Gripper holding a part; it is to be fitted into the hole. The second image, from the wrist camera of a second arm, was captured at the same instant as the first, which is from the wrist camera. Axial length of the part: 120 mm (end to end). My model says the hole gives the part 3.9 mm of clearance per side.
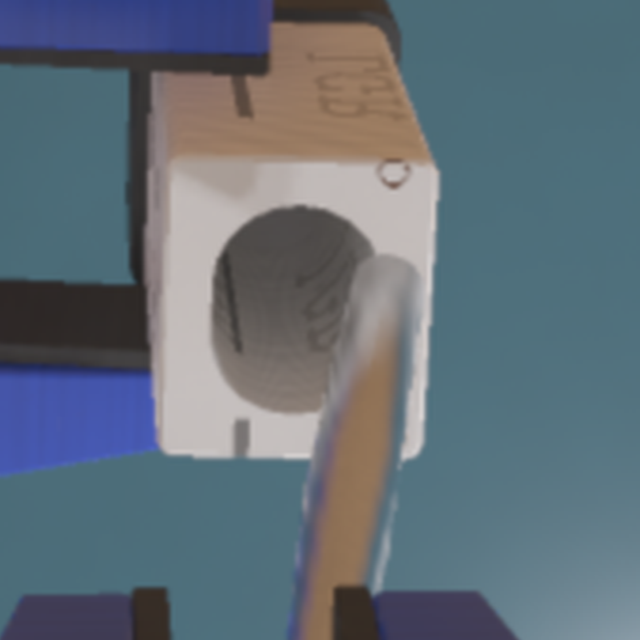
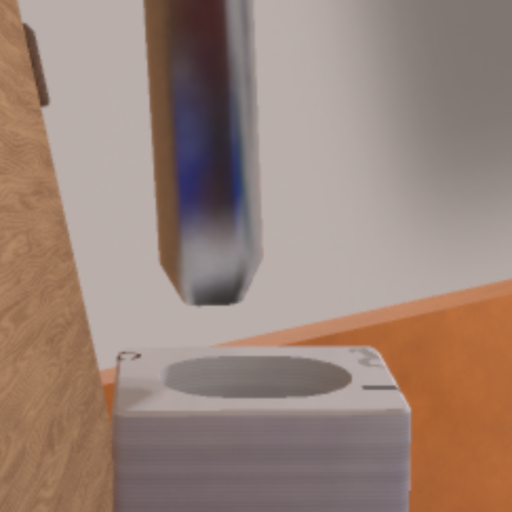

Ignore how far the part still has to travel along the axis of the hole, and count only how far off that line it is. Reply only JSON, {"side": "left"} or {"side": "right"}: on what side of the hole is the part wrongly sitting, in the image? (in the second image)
{"side": "left"}
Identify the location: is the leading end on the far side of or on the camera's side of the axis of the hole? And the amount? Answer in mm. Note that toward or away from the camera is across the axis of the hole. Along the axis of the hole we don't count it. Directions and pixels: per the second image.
6 mm to the far side
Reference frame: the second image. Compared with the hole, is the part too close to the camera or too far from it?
Too far
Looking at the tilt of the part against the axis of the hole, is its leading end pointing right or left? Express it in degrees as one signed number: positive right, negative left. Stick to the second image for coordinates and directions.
+3
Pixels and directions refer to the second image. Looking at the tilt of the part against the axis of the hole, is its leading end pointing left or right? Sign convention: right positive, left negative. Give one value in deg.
+3
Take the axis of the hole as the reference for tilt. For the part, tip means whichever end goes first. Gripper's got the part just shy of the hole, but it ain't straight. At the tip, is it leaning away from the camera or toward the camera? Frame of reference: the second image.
Away
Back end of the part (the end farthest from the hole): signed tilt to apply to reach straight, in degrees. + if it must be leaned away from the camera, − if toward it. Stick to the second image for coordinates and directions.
10°
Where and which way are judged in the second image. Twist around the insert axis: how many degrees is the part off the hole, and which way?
4°, clockwise
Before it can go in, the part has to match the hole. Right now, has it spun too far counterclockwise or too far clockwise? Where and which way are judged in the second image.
clockwise
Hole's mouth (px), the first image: [296, 310]
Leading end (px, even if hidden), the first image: [387, 298]
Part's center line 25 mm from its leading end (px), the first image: [364, 422]
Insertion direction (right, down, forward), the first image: [-0.01, -0.23, 0.97]
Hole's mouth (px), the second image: [254, 376]
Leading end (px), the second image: [213, 298]
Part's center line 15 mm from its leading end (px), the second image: [205, 146]
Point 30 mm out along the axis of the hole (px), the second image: [256, 42]
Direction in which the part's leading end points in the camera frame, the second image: [0.05, 0.95, 0.31]
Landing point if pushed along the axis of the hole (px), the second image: [212, 357]
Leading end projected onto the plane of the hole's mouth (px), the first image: [378, 270]
